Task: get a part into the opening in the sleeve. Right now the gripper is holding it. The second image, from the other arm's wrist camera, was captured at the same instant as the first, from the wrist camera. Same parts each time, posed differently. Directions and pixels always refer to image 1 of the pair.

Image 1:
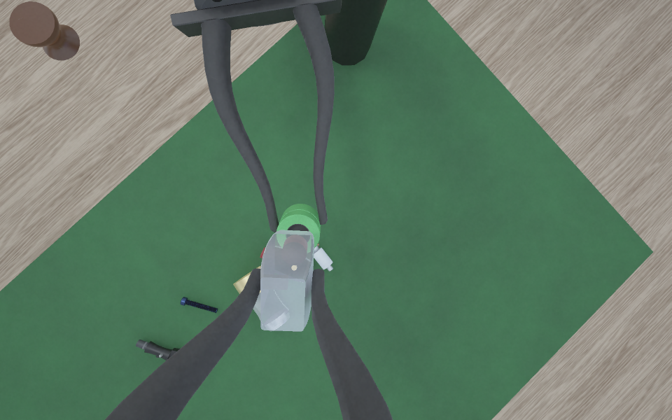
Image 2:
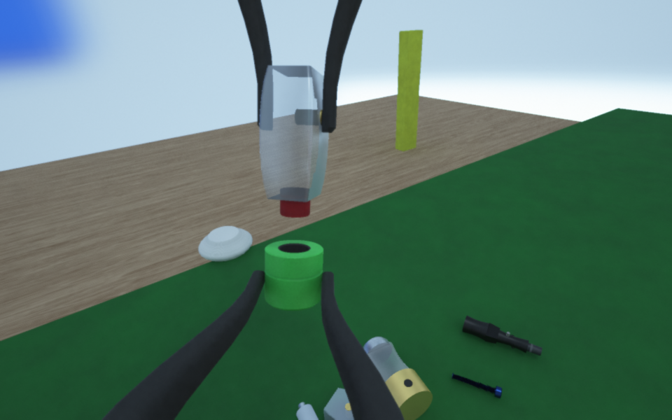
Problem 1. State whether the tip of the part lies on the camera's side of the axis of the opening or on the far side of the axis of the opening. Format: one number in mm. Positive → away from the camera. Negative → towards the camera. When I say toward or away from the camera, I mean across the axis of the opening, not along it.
0
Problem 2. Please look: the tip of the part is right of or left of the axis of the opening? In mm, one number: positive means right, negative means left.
0
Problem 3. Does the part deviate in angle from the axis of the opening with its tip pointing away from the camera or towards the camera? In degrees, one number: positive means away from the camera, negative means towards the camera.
0

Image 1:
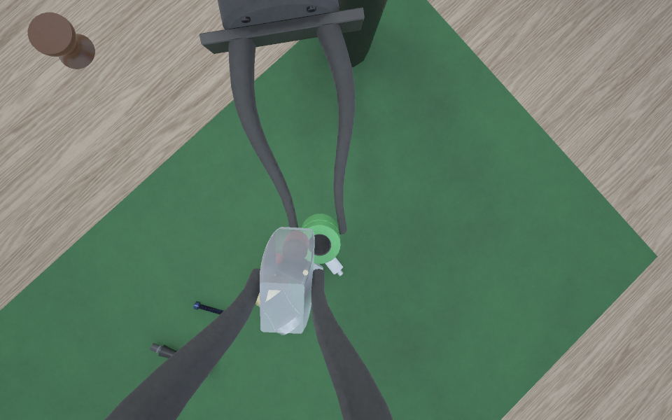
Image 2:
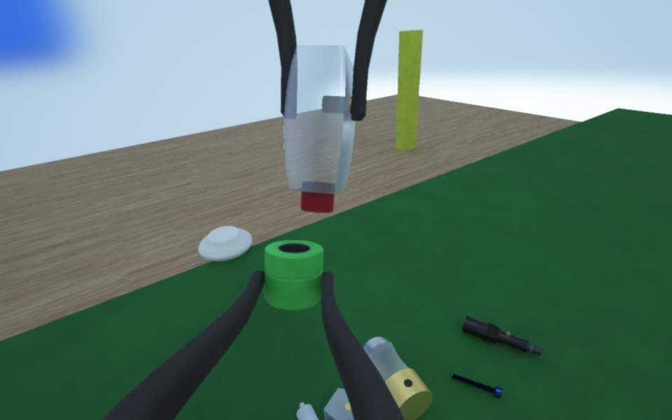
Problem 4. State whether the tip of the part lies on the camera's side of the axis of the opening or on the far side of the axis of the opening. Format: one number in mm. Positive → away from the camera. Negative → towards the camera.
-9
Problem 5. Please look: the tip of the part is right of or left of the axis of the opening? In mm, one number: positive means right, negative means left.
-13
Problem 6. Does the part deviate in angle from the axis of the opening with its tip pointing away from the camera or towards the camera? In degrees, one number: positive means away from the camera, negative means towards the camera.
-4

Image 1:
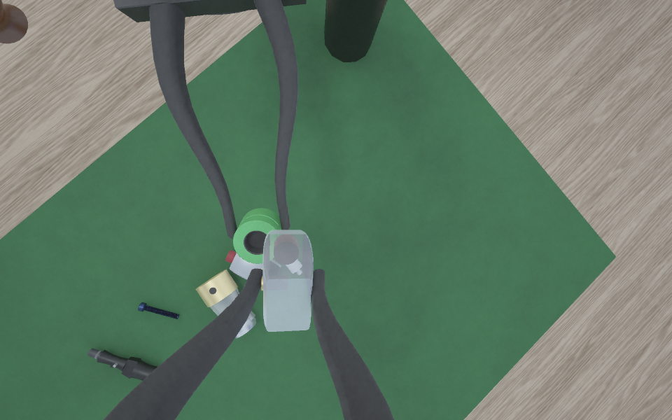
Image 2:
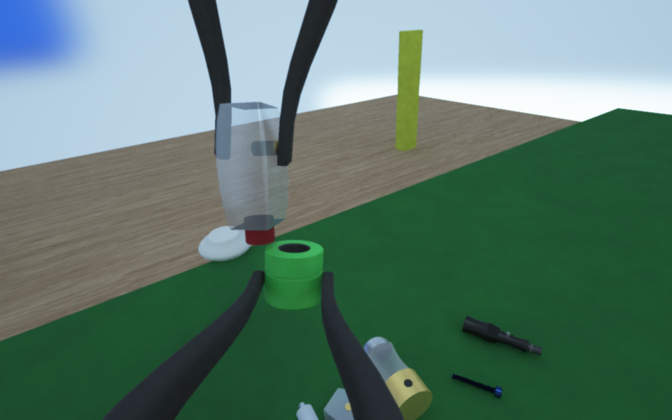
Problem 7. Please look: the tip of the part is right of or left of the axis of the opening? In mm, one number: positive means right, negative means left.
15

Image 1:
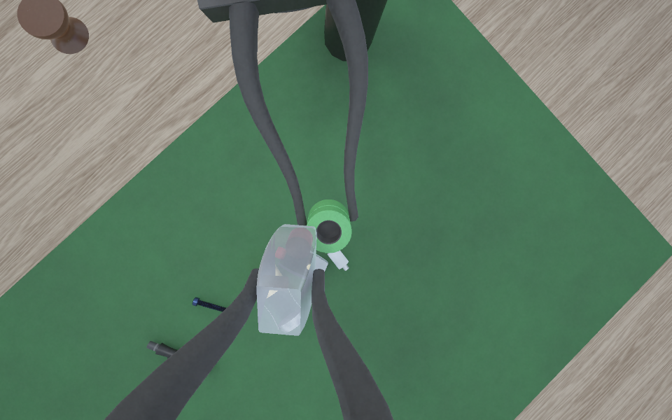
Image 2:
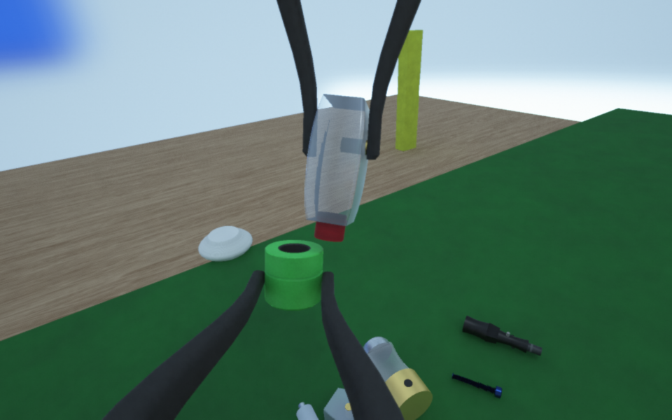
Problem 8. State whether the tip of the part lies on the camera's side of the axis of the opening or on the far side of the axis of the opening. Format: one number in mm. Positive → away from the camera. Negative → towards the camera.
2
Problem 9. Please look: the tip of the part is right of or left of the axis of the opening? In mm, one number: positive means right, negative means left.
-15
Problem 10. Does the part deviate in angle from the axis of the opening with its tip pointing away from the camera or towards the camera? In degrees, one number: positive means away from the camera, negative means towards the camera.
-8

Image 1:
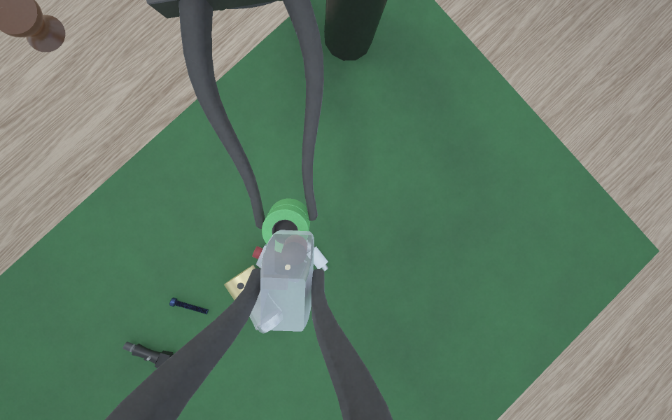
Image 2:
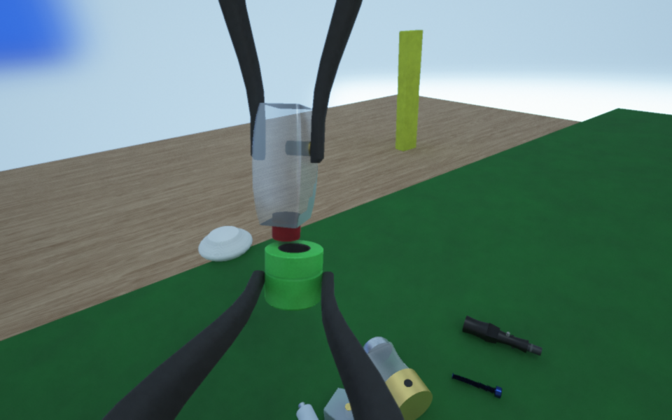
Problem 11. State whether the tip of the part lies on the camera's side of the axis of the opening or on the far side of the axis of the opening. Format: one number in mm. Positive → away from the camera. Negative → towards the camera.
5
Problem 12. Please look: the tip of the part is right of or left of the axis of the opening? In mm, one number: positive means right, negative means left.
7
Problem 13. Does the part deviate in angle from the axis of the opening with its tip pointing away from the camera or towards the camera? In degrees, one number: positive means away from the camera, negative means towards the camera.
0
